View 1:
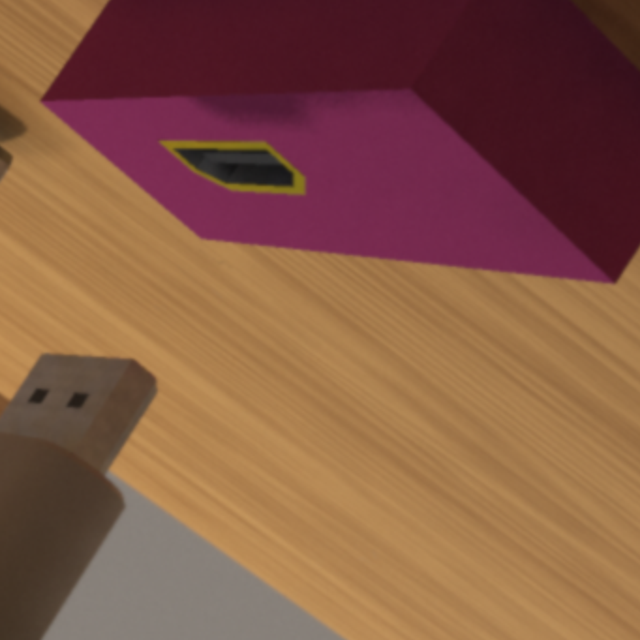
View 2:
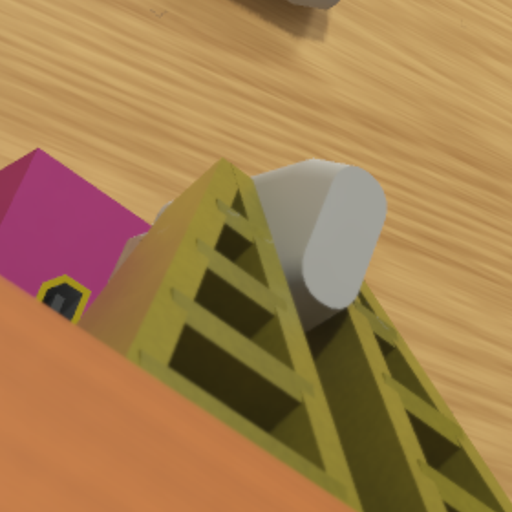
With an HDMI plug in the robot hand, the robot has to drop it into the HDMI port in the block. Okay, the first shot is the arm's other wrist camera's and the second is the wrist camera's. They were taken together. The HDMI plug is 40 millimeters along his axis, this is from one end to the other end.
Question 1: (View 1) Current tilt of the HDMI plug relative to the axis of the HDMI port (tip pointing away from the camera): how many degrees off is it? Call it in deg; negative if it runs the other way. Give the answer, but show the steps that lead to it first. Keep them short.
If it were straight, the HDMI plug would be seen about 80° from end-on
It's seen about 74° from end-on
Its tail end leans 80 - 74 = 6° toward the camera, so its tip points away from the camera
Answer: 6
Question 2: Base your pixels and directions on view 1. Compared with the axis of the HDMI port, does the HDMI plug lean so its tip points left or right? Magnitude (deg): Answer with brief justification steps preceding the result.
Tip at (106, 370)
10 mm back along its center line: (39, 474)
If it were straight, that would be at (35, 474)
The difference has a component of 2.5 px right
At about 12.79 px/mm, that's 2.5 / 12.79 = 0.2 mm
Its tail end leans asin(0.2 / 10) = 1° that way, so its tip points left
Answer: Left, 1°
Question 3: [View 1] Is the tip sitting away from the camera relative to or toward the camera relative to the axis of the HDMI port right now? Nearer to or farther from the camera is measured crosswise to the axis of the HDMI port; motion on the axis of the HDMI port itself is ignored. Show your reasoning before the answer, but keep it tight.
View 1: tip at (106, 370), HDMI port at (238, 166)
View 2: tip at (124, 284), HDMI port at (47, 331)
Let g be the gap along the axis, d the offset away from view 1's camera, and s the offset to the right in view 1
s ≈ 0.4 mm
In view 1 it looks 18.8 mm out along the axis: 0.95 g + 0.3 d = 18.8
In view 2 it looks -1.8 mm across the axis (down is positive): -0.93 d - 0.37 s = -1.8
Solving: g = 19.2 mm, d = 1.8 mm
Answer: Away
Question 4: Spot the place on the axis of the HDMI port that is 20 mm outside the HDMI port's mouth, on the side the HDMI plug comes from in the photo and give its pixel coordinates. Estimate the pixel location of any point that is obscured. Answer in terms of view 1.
(98, 374)
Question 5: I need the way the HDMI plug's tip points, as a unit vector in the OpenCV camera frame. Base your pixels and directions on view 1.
[0.55, -0.82, 0.18]
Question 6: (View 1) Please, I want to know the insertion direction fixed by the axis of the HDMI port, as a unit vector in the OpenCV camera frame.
[0.56, -0.82, 0.07]
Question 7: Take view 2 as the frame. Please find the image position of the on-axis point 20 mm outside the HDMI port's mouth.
(132, 299)
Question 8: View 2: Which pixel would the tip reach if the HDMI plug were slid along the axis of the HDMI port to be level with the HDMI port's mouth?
(44, 317)
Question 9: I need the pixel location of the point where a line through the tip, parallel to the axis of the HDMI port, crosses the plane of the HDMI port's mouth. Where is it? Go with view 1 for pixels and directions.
(238, 174)
